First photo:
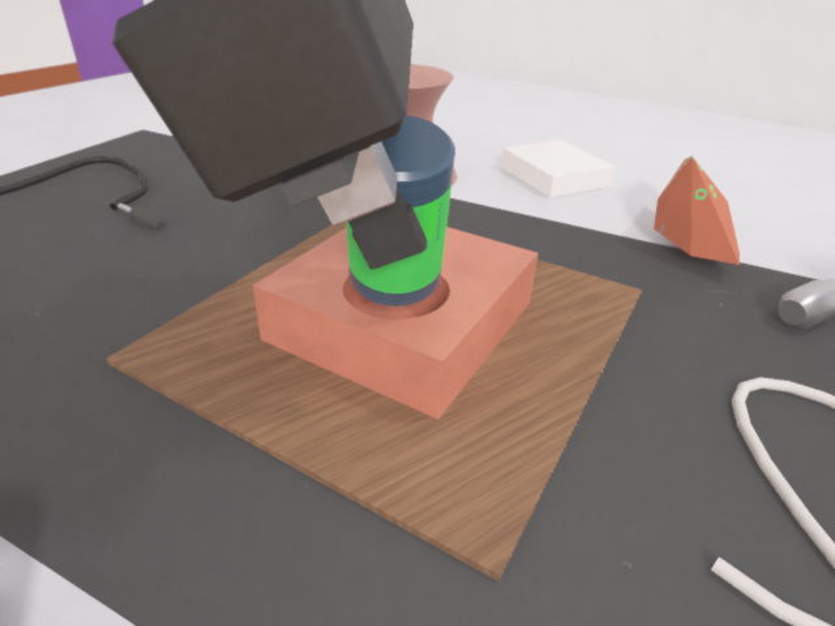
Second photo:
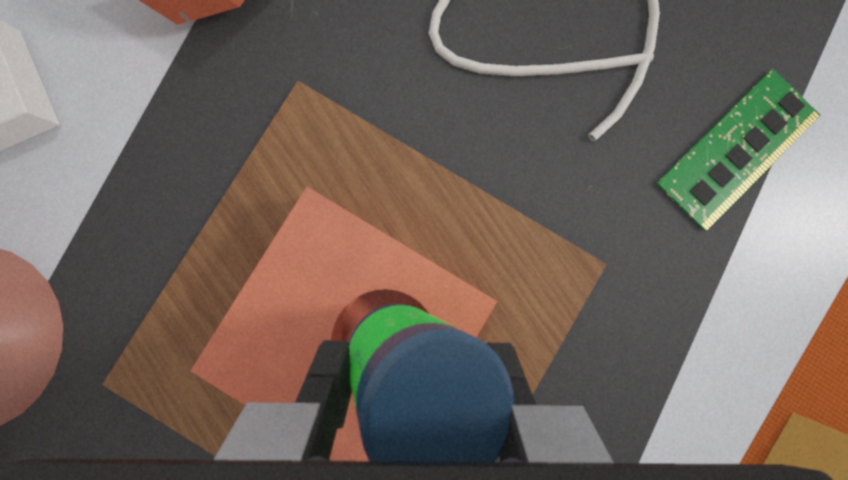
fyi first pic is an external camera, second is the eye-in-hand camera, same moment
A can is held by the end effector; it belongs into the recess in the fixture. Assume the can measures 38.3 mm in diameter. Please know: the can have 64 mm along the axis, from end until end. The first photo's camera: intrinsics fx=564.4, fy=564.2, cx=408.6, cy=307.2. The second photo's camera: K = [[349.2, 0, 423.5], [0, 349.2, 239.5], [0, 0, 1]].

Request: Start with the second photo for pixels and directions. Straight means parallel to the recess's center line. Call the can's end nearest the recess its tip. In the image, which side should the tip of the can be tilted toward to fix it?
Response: Right
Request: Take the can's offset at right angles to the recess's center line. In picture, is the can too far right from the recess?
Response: Yes
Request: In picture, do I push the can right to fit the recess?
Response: No
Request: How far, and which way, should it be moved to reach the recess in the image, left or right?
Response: 5.1 mm left
